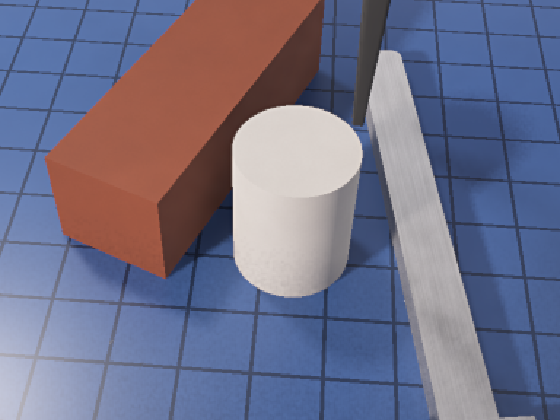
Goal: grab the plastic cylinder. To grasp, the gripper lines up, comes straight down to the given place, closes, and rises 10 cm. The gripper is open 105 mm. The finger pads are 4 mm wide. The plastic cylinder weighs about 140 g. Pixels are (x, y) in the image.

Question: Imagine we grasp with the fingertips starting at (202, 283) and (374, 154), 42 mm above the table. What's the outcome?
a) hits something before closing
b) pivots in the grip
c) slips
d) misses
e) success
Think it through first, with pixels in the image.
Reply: Way in: clear.
The fingers overlap it by 25 mm from their tips.
Width at the pads: 50 mm
Once gripped, the pads press on it about 20° from head-on.
Weight: about 140 g
Center of mass: (293, 203), 10 mm horizontally from the middle of where it's gripped
The pads can hold that.
Answer: e
